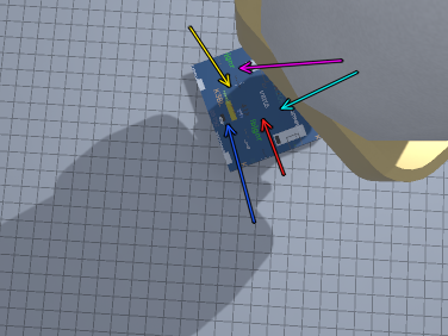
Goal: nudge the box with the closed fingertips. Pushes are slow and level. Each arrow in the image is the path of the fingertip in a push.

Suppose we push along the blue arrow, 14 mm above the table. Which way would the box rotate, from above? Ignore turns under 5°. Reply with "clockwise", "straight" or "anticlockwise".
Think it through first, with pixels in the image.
The push goes from (254, 222) to (227, 125).
In the image, it goes mostly up.
The center of mass is at (256, 102).
The push's line passes left of the center of mass.
Pushing up, left of the center of mass, turns it clockwise.
Answer: clockwise
